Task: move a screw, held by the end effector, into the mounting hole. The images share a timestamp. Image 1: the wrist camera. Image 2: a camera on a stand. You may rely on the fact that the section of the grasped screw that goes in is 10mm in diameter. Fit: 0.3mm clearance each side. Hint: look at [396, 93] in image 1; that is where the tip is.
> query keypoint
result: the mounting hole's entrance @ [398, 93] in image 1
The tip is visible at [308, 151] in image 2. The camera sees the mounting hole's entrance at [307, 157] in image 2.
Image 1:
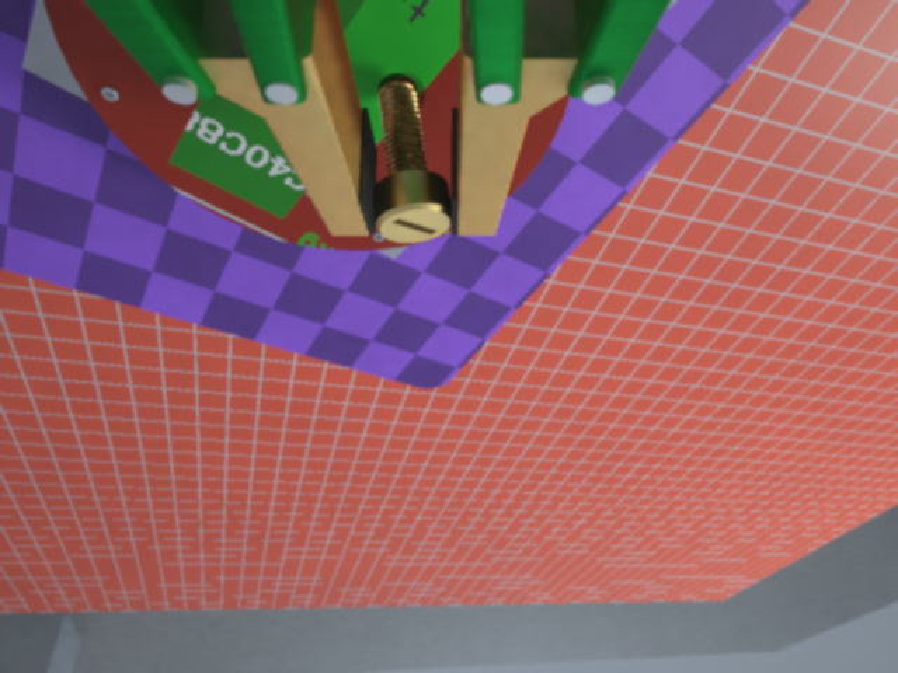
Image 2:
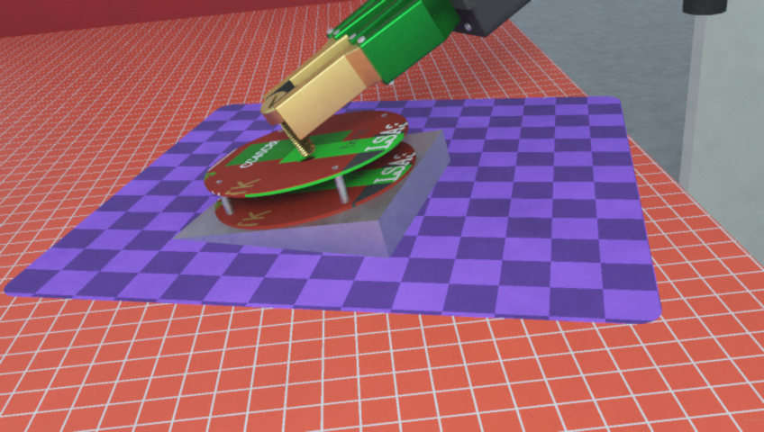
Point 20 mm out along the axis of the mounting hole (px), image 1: [393, 141]
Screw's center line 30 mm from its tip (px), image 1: [411, 195]
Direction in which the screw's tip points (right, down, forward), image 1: [-0.14, -0.95, 0.27]
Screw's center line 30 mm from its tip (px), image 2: [281, 112]
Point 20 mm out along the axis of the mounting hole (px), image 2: [297, 125]
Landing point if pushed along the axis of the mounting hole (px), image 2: [310, 155]
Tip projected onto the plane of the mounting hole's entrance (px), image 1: [397, 87]

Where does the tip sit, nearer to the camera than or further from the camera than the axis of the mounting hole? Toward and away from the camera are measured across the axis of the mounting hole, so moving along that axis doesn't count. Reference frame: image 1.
Nearer

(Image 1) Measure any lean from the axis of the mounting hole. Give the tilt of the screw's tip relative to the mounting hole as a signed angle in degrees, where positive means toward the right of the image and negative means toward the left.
-11°

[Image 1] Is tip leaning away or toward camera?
toward

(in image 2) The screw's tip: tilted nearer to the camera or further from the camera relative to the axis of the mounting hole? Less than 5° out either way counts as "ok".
Further
